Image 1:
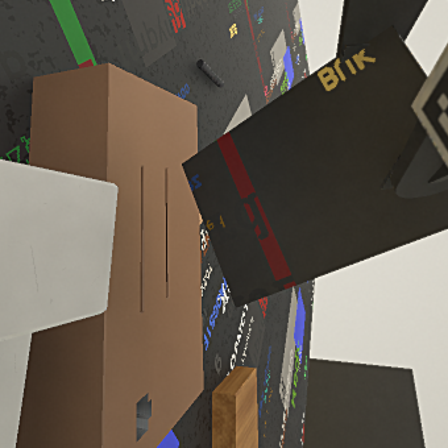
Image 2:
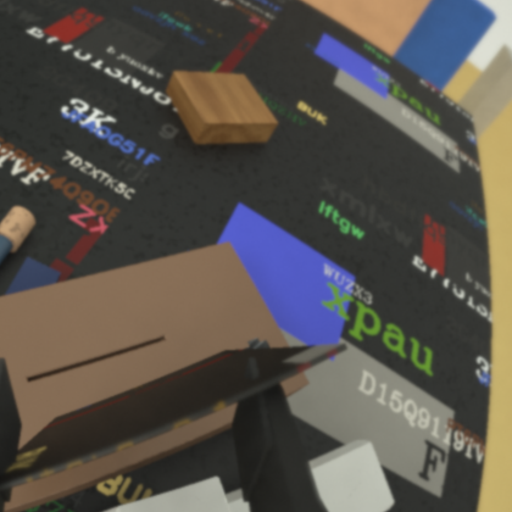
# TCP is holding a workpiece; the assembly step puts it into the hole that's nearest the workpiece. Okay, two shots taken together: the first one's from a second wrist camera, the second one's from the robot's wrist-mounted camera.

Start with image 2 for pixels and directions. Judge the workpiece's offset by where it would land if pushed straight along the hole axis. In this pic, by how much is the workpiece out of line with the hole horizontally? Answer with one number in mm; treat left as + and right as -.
+1.1 mm
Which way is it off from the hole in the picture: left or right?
Left
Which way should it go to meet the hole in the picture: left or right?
Right
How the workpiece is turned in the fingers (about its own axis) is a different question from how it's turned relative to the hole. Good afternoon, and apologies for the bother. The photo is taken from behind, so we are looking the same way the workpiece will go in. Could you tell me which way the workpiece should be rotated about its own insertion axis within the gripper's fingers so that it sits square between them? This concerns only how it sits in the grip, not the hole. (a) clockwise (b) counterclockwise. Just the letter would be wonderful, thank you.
a
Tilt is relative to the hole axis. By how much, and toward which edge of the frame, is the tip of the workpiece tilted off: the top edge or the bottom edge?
23° toward the top edge
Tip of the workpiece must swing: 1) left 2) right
1
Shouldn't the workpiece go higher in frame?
Yes
